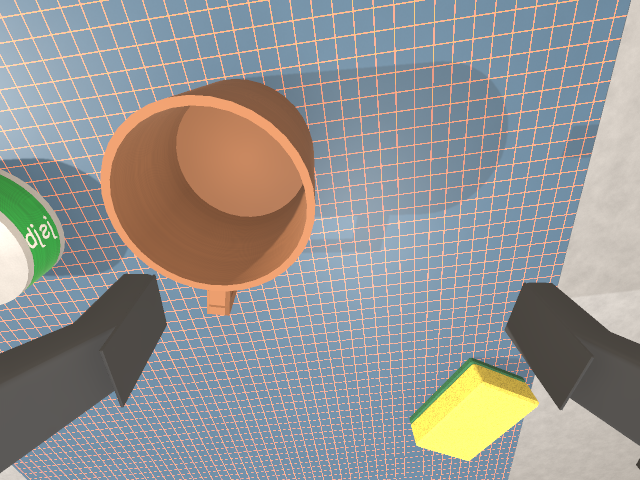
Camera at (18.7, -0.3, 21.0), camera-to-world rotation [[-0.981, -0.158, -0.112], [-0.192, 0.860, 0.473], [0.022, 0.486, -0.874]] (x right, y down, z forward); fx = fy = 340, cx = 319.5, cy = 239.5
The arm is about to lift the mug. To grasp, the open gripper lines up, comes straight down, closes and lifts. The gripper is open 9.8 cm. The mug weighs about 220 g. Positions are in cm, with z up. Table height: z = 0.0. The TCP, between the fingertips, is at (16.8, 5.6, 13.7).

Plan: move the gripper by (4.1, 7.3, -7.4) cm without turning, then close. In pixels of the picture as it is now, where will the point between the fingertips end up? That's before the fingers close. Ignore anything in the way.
(230, 307)

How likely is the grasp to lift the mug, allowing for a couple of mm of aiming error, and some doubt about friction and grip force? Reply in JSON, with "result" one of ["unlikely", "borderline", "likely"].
{"result": "likely"}

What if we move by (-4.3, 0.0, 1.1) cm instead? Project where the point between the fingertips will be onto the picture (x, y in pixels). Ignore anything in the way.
(504, 354)

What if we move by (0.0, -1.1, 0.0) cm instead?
(350, 272)

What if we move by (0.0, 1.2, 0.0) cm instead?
(332, 335)

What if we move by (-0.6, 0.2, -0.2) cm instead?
(359, 305)
